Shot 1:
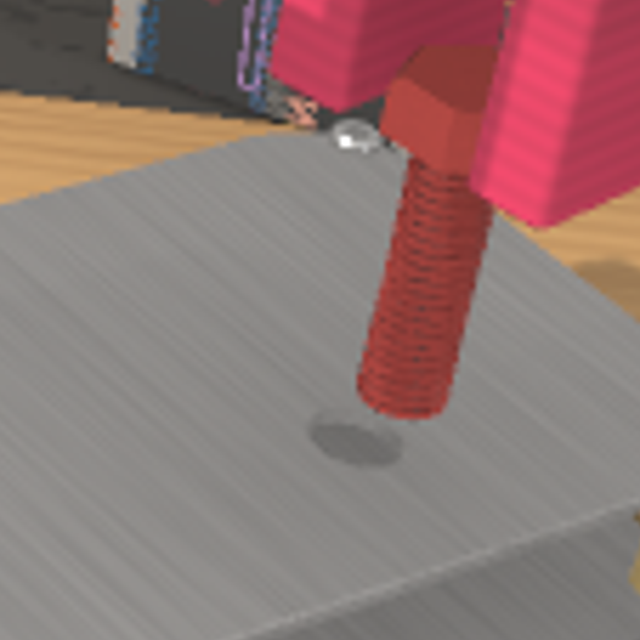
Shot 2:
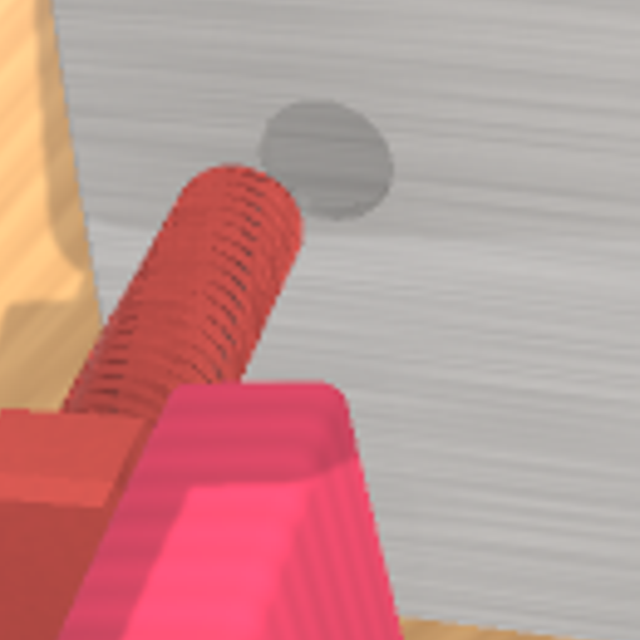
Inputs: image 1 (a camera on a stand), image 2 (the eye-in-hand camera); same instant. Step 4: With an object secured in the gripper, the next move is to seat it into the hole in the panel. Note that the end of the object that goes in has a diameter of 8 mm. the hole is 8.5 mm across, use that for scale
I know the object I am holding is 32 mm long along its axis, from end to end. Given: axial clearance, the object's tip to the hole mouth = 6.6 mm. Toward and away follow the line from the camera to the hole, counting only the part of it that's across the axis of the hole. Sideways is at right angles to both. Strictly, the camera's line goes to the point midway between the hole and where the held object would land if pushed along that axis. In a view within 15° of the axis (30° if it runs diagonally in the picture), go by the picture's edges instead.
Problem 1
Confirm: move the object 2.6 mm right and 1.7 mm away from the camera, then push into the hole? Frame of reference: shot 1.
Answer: Not yet. That move goes the wrong way. Swing the object's rear end 3° right, pivoting on its tip. Shift the object 2.6 mm left and 1.7 mm away from the camera. Then slide it straight in.
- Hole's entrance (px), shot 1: (355, 438)
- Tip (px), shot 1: (401, 396)
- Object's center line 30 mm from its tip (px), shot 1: (473, 94)
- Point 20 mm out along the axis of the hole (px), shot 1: (413, 248)
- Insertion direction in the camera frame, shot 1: [-0.12, 0.80, 0.58]
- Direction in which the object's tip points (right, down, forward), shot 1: [-0.08, 0.83, 0.56]
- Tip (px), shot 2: (241, 220)
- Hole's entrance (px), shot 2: (325, 161)
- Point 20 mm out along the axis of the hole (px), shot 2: (214, 363)
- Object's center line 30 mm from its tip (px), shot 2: (69, 570)
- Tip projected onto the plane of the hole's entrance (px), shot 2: (276, 160)
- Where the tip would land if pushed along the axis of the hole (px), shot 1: (382, 457)
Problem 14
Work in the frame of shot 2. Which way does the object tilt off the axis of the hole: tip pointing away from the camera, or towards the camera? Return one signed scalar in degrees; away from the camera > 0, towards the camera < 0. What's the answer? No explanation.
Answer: +3
